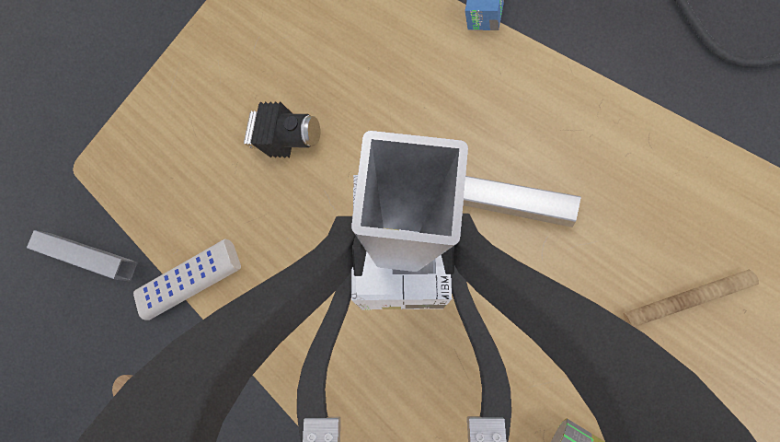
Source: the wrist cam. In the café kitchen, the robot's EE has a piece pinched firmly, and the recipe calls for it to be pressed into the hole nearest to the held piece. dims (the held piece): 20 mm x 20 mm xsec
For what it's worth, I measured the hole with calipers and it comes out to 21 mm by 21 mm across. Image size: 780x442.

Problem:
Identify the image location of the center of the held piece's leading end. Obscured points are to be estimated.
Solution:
(399, 247)
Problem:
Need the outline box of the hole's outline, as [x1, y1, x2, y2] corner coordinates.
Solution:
[391, 231, 436, 274]
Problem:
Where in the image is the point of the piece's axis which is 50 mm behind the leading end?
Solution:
(401, 234)
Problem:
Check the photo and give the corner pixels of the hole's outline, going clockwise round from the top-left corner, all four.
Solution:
(391, 232), (434, 231), (436, 274), (392, 274)
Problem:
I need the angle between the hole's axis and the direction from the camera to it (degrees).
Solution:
12°
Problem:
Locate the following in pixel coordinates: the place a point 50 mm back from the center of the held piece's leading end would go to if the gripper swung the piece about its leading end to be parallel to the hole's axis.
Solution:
(397, 216)
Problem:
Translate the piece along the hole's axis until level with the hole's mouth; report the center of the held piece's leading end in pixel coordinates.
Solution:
(399, 252)
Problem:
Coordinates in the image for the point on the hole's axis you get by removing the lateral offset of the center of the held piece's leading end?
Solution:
(414, 248)
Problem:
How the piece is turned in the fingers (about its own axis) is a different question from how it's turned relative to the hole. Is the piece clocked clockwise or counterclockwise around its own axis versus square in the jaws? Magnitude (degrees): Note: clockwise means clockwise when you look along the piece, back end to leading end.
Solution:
clockwise, 8°
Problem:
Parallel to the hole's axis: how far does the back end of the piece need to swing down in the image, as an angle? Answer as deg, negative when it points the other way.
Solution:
-7
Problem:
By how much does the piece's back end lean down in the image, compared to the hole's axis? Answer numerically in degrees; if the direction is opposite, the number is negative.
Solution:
7
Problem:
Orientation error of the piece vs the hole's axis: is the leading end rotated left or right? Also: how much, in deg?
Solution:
left, 2°
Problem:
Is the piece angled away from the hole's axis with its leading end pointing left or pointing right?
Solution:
left
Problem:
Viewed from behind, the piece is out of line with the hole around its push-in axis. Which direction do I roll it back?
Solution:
Counterclockwise
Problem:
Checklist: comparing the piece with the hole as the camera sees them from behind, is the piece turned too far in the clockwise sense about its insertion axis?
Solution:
Yes
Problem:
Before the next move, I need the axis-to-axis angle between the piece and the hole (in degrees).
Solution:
8°
